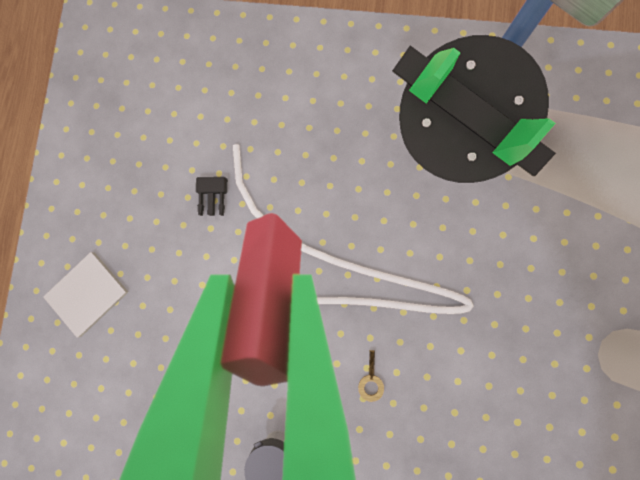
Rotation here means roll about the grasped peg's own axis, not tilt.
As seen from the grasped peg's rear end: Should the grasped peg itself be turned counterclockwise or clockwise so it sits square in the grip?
Clockwise
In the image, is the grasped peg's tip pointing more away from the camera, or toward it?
Away
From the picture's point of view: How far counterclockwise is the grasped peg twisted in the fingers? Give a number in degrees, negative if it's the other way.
+31
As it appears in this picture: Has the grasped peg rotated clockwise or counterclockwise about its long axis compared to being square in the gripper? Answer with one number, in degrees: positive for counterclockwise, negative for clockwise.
+31
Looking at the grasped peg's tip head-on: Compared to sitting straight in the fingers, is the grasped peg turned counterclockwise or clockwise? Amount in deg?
Clockwise, 31°
